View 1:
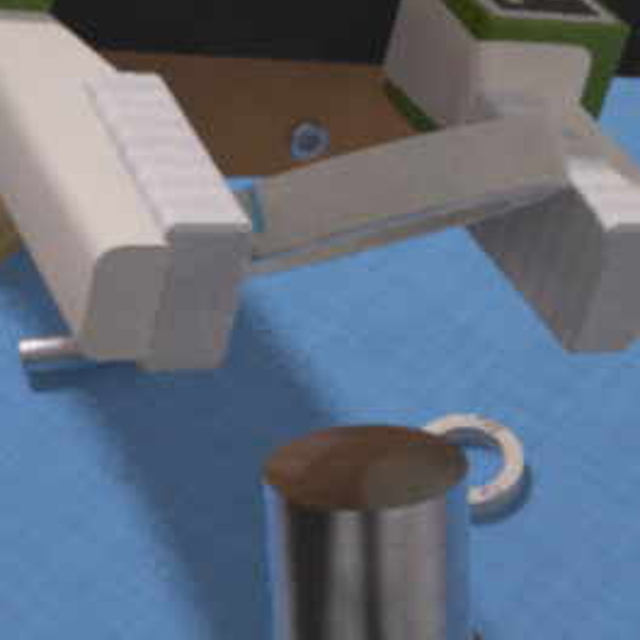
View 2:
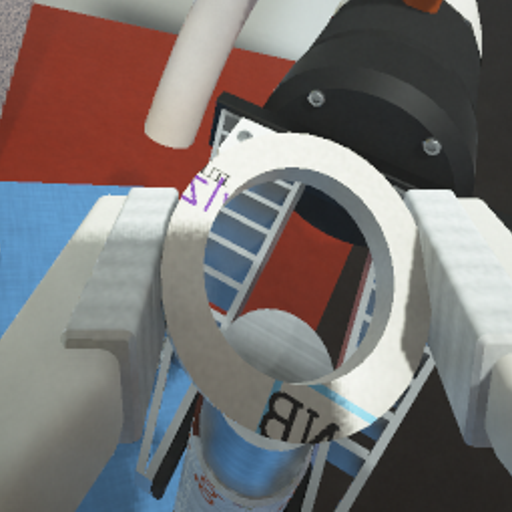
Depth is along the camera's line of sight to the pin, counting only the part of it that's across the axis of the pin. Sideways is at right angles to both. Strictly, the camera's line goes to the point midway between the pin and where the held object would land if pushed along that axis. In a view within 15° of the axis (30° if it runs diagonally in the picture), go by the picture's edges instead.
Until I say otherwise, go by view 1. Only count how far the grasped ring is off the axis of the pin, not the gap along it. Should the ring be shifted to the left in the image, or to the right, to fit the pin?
It should be shifted to the left.
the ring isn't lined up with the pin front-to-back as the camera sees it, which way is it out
forward, toward the camera
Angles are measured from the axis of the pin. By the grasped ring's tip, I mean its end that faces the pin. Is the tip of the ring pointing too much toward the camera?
Yes
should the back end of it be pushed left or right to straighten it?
right
